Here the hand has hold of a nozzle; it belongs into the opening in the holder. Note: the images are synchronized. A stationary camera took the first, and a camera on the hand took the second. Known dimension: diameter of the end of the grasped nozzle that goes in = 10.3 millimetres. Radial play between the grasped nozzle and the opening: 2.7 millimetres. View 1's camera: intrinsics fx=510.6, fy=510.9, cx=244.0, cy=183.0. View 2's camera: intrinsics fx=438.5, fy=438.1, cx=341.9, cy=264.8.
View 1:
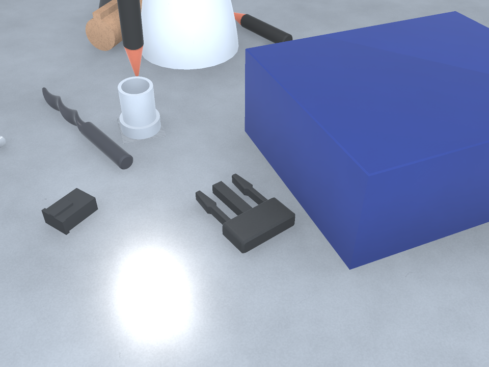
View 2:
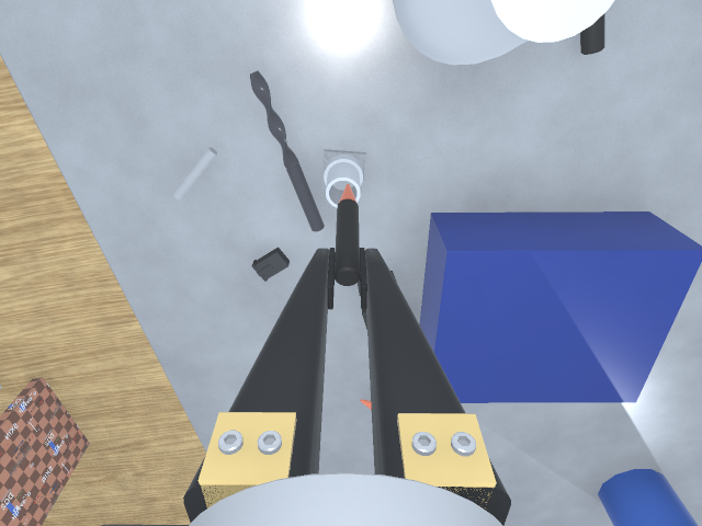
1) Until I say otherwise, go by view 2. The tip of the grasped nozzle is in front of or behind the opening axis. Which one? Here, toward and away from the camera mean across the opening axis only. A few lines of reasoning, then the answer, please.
View 2: tip at (348, 185), opening at (343, 193)
View 1: tip at (136, 75), opening at (135, 86)
Let g be the gap along the axis, d the offset away from view 2's camera, and s the offset to the right in view 2
s ≈ 2.7 mm
In view 2 it looks -4.3 mm out along the axis: 0.44 g + 0.9 d - 0.01 s = -4.3
In view 1 it looks 5.9 mm out along the axis: 0.84 g - 0.54 d + 0.09 s = 5.9
Solving: g = 2.8 mm, d = -6.1 mm
Answer: in front

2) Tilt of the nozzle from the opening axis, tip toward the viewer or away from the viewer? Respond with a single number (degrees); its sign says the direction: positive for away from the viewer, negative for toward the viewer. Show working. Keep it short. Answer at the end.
If it were straight, the nozzle would be seen about 25° from end-on
It's seen about 32° from end-on
Its tail end leans 32 - 25 = 7° away from the viewer, so its tip points toward the viewer
Answer: -7
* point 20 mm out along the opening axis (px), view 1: (130, 53)
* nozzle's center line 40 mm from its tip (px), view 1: (129, 11)
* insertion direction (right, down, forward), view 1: [-0.03, 0.71, 0.70]
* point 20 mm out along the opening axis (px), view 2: (342, 210)
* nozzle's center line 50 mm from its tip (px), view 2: (347, 244)
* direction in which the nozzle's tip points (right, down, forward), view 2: [0.01, -0.67, 0.74]
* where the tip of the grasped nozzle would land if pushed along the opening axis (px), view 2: (348, 183)
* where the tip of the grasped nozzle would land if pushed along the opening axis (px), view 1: (137, 79)
